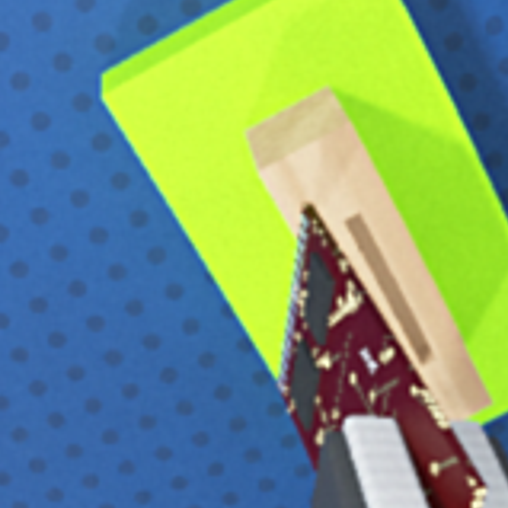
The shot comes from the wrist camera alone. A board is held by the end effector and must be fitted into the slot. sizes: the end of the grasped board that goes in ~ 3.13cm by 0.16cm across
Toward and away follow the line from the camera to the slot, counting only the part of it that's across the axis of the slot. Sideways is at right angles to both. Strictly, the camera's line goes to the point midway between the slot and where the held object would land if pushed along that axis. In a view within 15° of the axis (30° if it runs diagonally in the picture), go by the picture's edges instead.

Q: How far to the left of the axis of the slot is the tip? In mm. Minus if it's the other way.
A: 15.1

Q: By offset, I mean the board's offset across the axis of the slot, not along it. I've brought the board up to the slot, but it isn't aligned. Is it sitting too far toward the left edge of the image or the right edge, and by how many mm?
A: The left edge, 15.1 mm

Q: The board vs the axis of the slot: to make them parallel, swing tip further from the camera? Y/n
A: Yes

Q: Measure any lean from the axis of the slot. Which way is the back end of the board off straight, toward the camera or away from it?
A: Away from the camera, by 6°.

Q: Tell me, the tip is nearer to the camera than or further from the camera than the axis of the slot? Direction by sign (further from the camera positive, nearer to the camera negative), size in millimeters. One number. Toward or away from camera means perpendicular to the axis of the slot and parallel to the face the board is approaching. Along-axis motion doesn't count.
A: -17.8

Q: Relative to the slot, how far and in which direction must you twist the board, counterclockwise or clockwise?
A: Twist it 34° counterclockwise.

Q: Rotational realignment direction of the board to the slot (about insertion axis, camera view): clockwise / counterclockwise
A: counterclockwise
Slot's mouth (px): (392, 291)
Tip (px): (294, 296)
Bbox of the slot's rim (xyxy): [343, 211, 436, 366]
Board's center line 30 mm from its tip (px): (350, 406)
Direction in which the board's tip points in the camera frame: [-0.12, -0.50, 0.85]
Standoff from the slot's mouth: 22.2 mm
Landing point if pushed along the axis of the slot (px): (275, 238)
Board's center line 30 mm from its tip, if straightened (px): (325, 397)
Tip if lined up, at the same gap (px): (421, 353)
